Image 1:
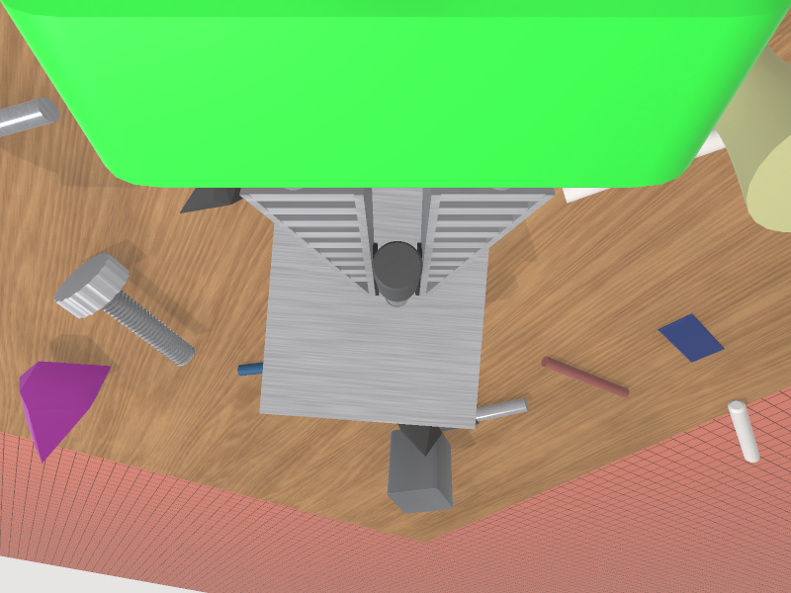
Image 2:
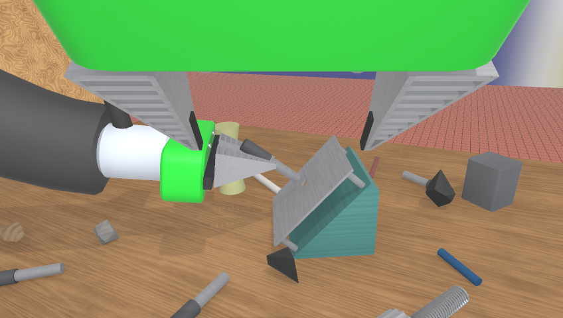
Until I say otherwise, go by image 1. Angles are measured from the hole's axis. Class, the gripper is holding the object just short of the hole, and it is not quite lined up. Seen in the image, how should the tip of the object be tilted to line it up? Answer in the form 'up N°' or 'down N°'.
up 5°
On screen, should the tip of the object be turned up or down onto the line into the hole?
up
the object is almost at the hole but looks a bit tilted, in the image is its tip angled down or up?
its tip is angled down.
